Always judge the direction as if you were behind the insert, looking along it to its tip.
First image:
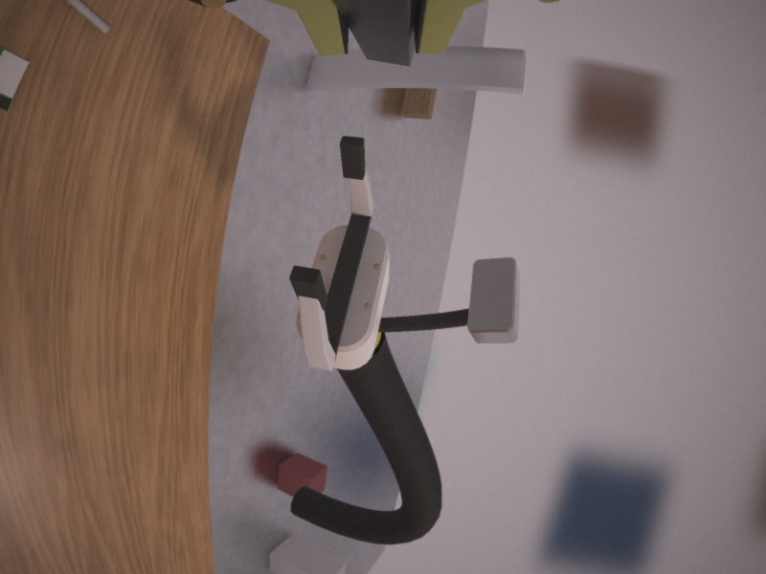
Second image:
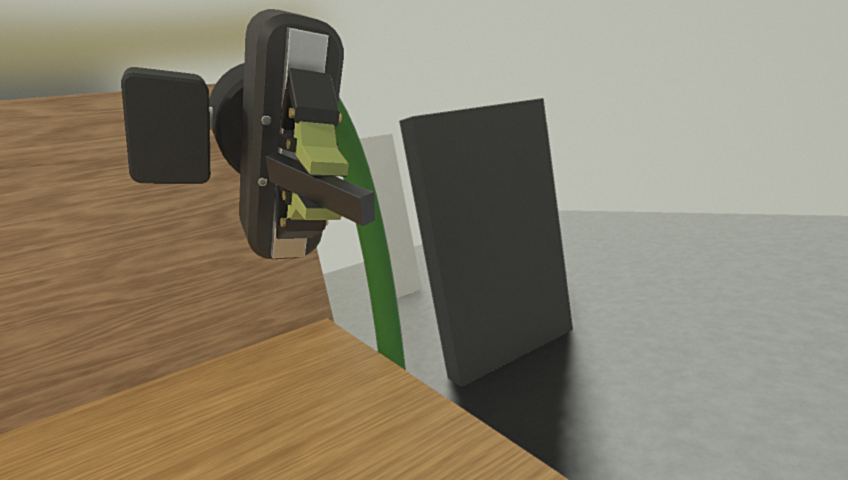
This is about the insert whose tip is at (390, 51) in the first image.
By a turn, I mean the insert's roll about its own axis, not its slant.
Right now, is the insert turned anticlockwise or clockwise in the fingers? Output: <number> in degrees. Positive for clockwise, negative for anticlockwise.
12
